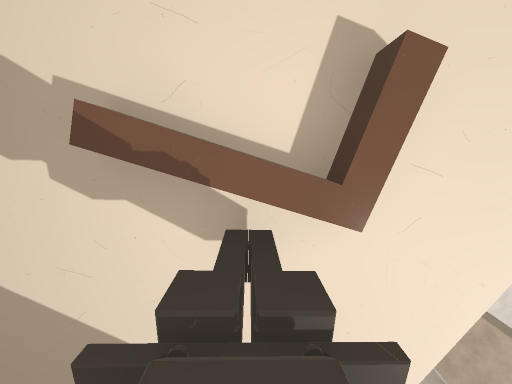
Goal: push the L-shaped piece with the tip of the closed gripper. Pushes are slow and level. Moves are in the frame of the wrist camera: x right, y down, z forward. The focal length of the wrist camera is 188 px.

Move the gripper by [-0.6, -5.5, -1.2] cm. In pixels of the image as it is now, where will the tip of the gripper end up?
[237, 157]

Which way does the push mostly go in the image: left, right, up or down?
up

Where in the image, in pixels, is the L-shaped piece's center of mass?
[279, 155]

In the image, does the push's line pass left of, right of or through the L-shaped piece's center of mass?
Left of it

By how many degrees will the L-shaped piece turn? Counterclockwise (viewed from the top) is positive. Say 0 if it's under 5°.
-14

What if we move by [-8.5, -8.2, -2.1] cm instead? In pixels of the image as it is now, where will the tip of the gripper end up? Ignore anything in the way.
[88, 104]

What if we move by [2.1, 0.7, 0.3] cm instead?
[280, 255]

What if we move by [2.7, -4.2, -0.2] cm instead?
[290, 180]
